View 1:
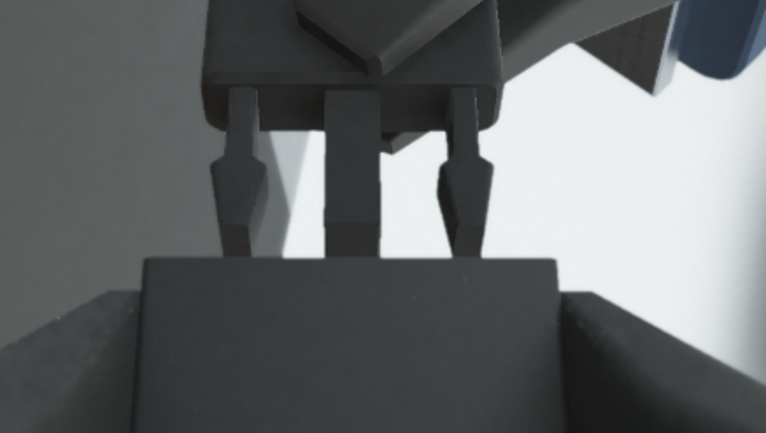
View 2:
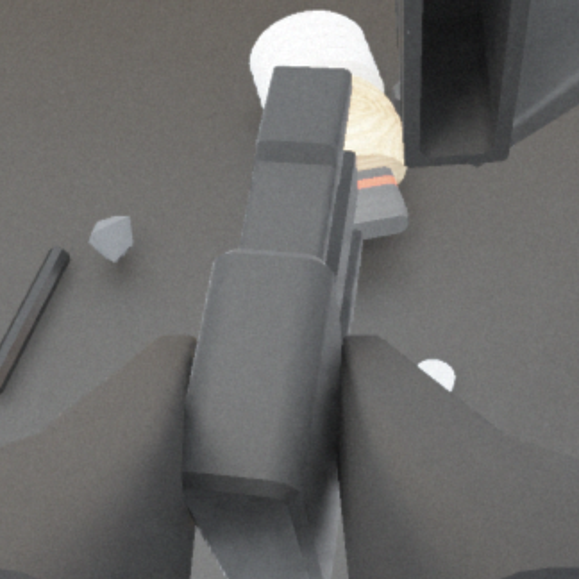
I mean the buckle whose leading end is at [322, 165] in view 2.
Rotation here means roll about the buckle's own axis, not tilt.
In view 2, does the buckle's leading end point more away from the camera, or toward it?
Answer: away

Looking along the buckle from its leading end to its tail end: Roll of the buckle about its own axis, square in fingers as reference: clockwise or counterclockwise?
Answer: clockwise

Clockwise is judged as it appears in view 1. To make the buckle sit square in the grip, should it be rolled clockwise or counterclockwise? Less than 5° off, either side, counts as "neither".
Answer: counterclockwise
